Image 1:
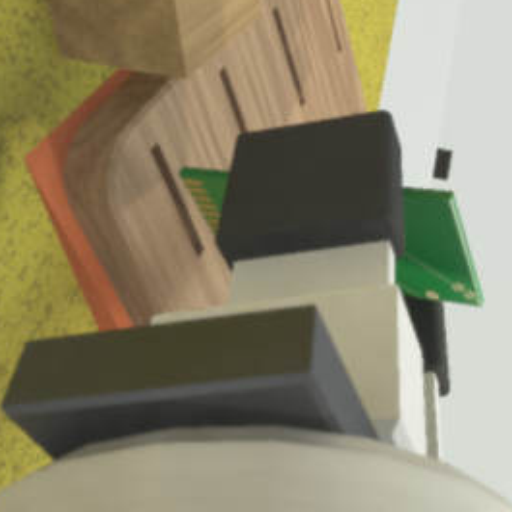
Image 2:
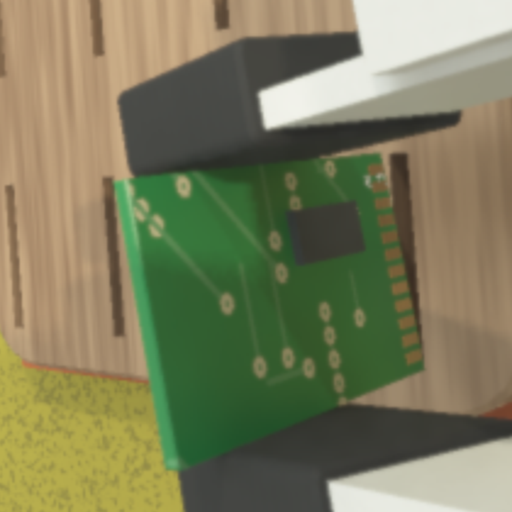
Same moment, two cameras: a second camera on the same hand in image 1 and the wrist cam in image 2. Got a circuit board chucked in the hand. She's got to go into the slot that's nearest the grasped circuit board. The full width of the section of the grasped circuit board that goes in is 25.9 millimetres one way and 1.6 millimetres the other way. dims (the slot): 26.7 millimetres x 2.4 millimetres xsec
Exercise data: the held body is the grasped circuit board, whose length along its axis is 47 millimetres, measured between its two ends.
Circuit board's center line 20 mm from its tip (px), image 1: (309, 232)
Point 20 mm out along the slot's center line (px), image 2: (322, 273)
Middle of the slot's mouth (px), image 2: (406, 258)

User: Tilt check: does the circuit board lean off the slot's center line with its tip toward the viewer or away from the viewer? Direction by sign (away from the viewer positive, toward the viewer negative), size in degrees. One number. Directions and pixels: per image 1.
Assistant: +1
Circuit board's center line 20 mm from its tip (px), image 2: (306, 283)
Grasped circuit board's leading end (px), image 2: (396, 260)

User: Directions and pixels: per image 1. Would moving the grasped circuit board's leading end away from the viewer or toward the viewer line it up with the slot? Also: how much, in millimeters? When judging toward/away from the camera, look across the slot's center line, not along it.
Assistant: 1.4 mm away
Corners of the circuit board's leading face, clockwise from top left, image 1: (181, 166), (237, 261), (233, 268), (176, 173)
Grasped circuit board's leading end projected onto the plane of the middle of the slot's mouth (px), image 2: (427, 254)
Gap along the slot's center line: 8.0 mm
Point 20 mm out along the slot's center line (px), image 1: (274, 215)

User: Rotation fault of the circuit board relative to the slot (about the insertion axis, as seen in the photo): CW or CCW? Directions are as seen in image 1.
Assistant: CCW
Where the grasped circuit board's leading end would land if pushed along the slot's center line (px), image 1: (171, 214)
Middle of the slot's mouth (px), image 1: (178, 202)
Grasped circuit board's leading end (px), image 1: (208, 220)
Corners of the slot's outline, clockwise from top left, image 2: (388, 153), (407, 151), (424, 364), (404, 363)

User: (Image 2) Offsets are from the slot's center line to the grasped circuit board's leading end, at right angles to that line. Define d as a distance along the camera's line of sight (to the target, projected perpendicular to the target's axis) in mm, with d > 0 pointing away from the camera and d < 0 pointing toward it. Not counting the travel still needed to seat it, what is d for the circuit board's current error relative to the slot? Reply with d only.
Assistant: -2.7

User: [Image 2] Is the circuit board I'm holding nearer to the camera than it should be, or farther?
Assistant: It's nearer than it should be.
